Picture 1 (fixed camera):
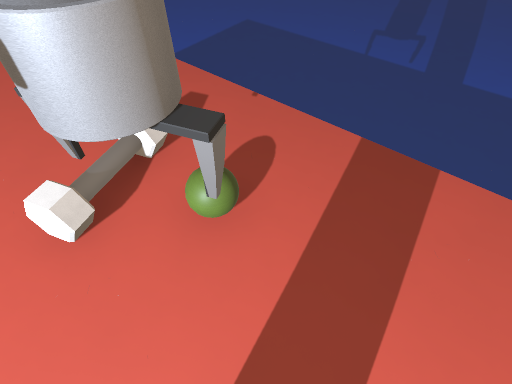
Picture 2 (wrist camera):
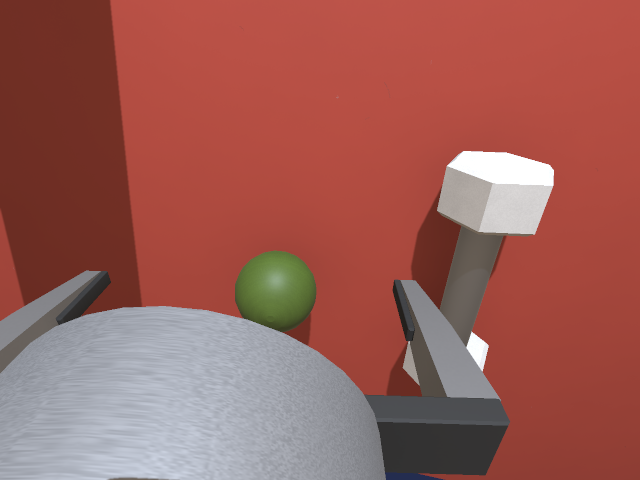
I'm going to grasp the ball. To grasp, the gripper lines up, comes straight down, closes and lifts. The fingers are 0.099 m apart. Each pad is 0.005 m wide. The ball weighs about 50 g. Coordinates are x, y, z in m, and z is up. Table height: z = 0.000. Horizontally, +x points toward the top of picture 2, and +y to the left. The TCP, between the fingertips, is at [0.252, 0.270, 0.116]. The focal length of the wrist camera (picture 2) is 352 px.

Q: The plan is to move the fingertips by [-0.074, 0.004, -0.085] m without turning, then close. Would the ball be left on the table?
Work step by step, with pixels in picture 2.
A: Open fingertips: [204, 294] and [353, 298]
Their height above the table: 0.031 m
Way in: clear.
The fingers overlap it by 0.023 m from their tips.
Width at the pads: 0.052 m
Once gripped, the pads press on it about 10° from head-on.
Weight: about 50 g
Center of mass: [276, 291], 0.001 m horizontally from the middle of where it's gripped
The pads can hold that.
Answer: No
